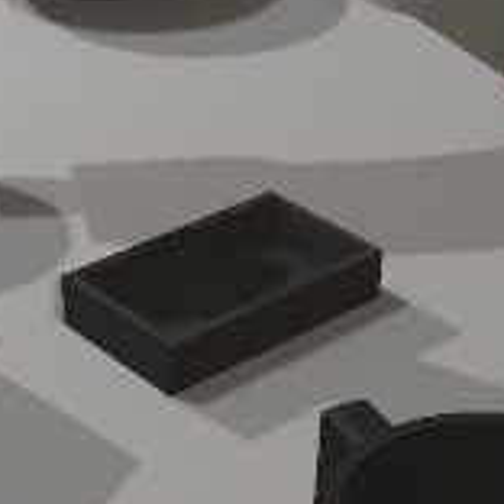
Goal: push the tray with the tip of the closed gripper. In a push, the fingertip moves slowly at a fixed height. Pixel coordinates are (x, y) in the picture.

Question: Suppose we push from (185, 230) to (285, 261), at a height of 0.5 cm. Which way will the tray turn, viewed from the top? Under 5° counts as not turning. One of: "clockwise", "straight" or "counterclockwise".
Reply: clockwise
